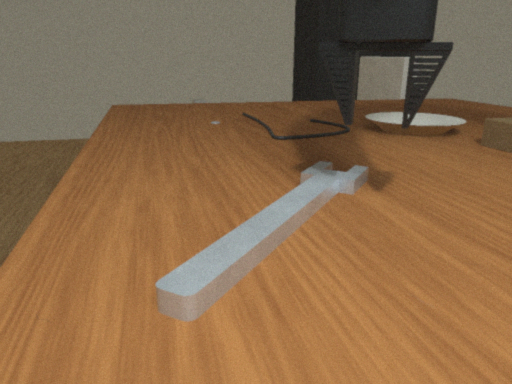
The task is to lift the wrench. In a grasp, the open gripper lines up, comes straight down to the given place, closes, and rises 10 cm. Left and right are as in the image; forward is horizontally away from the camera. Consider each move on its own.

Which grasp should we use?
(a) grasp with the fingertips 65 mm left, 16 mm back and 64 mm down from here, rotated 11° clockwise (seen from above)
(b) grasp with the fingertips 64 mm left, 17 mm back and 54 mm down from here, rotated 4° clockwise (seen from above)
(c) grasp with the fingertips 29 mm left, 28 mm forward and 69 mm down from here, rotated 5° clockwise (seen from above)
(a)

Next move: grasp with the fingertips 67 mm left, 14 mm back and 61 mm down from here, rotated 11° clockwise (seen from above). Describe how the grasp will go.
It's held firmly, and lifts cleanly.

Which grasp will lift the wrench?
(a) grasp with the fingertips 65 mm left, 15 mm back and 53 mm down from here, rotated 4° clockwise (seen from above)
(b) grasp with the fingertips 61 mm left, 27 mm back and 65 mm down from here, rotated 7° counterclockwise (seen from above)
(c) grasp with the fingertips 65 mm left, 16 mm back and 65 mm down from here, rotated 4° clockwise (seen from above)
(c)
